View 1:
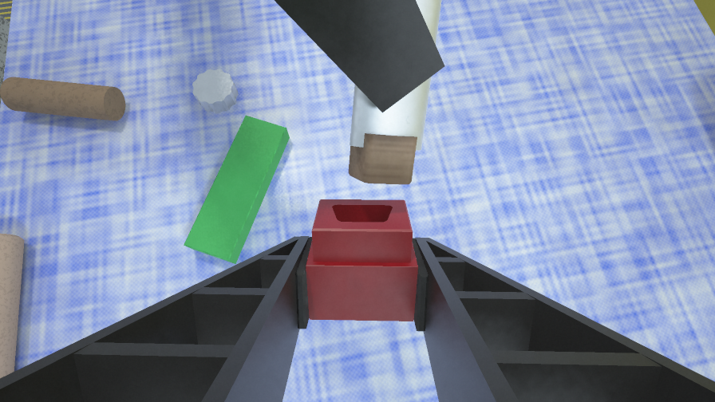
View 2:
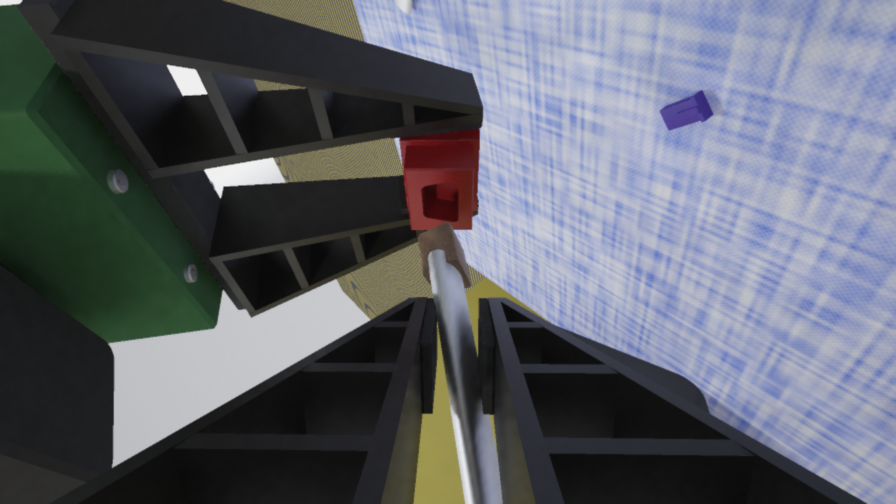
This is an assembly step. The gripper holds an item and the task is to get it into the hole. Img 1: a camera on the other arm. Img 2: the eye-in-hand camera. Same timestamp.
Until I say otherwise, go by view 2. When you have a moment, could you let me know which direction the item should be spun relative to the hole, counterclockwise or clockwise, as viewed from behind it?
Clockwise

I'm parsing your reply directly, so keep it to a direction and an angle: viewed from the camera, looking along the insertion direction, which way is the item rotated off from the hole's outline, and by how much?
counterclockwise 15°

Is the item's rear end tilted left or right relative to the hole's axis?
right

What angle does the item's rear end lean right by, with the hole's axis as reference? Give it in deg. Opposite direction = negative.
10

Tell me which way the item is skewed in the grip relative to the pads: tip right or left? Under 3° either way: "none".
left

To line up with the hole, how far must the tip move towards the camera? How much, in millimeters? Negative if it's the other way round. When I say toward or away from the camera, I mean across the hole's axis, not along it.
4.5

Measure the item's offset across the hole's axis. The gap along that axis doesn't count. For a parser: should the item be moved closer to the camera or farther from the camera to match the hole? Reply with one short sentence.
It should be moved closer to the camera.

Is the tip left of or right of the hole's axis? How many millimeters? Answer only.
0.2 mm right

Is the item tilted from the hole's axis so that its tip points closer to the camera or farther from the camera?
closer

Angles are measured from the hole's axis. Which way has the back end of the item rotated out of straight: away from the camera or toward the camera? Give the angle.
Away from the camera, 5°
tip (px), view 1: [382, 179]
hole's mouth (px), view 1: [362, 213]
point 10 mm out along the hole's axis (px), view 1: [362, 173]
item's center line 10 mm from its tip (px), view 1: [387, 135]
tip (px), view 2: [440, 241]
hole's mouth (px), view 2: [440, 202]
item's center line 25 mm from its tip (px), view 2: [457, 337]
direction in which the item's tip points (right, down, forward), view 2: [-0.15, -0.83, 0.54]
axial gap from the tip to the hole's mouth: 8.5 mm
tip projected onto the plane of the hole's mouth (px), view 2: [441, 214]
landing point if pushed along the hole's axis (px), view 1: [381, 213]

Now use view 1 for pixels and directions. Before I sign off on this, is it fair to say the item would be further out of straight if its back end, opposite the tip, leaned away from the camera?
Yes

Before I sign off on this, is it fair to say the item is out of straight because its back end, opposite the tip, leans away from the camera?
Yes
